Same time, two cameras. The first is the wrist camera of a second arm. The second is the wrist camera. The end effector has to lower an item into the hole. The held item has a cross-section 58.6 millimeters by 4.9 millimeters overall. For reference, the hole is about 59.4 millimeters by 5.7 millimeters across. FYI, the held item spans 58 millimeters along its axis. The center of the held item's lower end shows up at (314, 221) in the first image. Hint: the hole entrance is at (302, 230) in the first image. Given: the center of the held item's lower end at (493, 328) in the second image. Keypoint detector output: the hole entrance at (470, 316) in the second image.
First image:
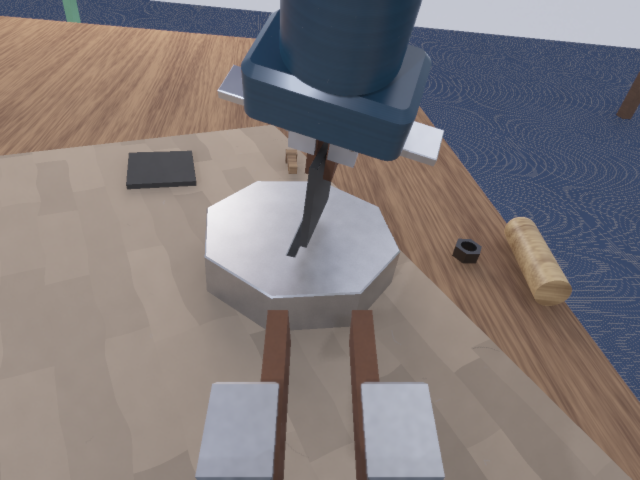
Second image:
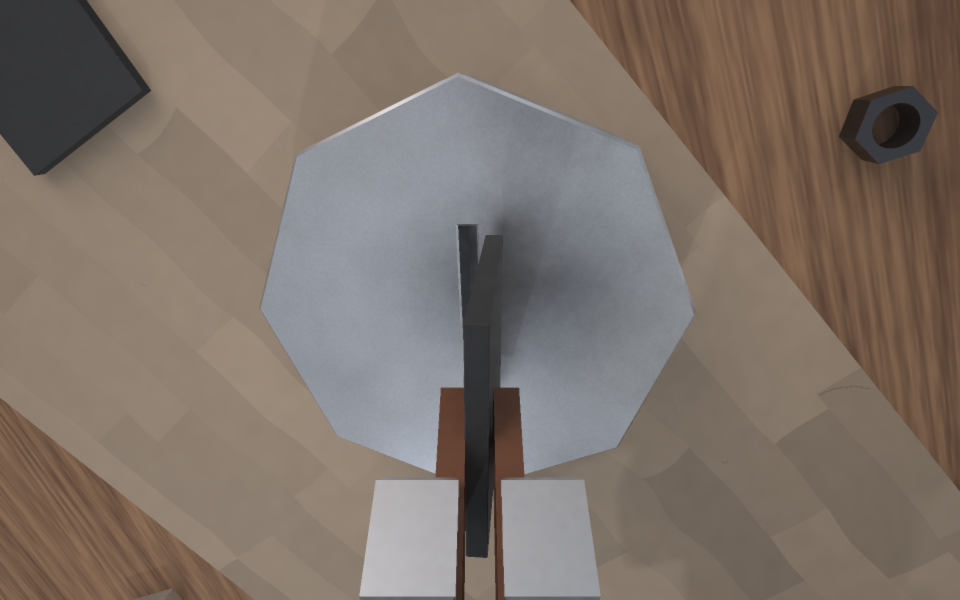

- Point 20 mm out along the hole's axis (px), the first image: (304, 206)
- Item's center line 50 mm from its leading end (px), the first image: (324, 157)
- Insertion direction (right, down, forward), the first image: [-0.11, 0.79, 0.61]
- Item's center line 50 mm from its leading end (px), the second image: (479, 429)
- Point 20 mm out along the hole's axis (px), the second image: (462, 343)
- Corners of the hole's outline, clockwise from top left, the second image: (457, 225), (476, 225), (482, 397), (465, 397)
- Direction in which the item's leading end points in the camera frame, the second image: [0.08, -0.39, 0.92]
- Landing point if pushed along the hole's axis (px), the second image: (495, 316)
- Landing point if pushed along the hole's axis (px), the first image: (313, 232)
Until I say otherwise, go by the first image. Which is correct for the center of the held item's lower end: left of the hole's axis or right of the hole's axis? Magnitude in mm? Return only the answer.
Right, 8.1 mm
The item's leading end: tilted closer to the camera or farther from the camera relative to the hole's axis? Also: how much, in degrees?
Farther, 2°
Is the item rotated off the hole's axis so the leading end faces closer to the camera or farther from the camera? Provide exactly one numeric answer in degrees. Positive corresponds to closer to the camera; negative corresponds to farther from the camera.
-2
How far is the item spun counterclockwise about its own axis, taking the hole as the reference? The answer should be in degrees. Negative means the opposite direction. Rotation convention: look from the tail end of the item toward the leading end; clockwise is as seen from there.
-2
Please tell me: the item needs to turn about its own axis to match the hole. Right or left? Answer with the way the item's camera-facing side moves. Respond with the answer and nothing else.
Right
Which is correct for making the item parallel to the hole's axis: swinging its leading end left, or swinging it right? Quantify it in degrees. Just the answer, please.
Right, 1°
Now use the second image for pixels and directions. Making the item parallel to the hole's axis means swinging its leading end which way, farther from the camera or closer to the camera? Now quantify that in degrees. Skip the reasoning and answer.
Farther, 2°
